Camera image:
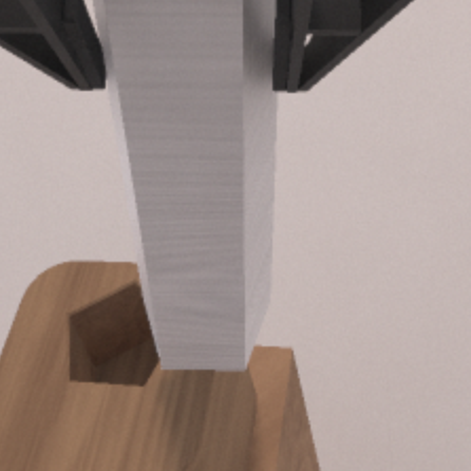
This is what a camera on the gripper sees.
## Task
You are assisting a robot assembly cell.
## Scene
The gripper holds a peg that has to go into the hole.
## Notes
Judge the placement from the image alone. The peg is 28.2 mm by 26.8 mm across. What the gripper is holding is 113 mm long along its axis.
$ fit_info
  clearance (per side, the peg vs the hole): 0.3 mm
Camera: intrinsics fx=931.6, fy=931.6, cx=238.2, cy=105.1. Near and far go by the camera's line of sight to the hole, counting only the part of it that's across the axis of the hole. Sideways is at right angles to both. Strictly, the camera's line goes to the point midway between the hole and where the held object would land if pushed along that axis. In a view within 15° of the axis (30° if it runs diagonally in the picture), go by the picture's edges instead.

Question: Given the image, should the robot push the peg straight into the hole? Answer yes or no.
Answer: No. Tilt the peg's upper end 6° left and 8° to the far side, pivoting on its tip. Turn it 8° clockwise, as seen from its upper end. Move the peg 19.4 mm left and 15.4 mm to the far side. Then slide it straight in.
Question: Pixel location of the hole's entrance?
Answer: [119, 335]
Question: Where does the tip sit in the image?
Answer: [206, 318]
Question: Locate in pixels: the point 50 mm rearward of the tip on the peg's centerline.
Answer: [196, 181]
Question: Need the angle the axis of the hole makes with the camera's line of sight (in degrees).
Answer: 36°
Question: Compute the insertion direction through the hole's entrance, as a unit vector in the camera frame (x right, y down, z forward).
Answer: [0.16, 0.71, 0.68]
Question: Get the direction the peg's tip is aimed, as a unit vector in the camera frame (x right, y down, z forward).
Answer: [0.01, 0.66, 0.75]
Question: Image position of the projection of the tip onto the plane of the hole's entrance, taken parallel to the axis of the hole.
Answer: [217, 353]
